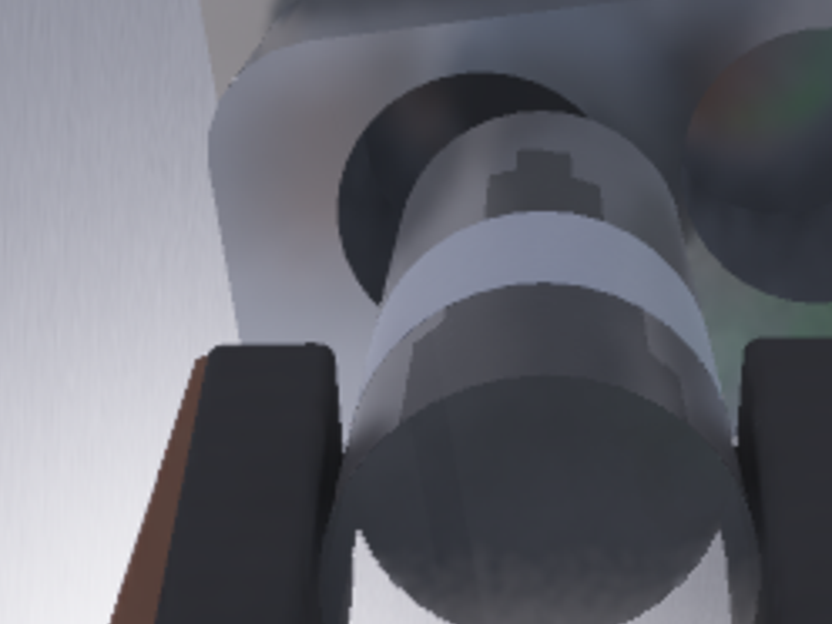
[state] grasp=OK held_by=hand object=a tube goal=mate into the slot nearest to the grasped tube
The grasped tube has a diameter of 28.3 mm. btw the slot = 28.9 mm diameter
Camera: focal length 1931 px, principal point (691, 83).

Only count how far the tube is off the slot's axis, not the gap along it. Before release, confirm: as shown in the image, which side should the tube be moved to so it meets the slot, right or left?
Left
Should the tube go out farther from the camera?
No
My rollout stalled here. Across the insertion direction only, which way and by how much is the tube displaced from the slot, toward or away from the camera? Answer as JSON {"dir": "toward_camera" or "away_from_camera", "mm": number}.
{"dir": "away_from_camera", "mm": 3}
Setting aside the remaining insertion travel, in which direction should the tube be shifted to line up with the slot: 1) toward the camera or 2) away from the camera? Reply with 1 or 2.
1
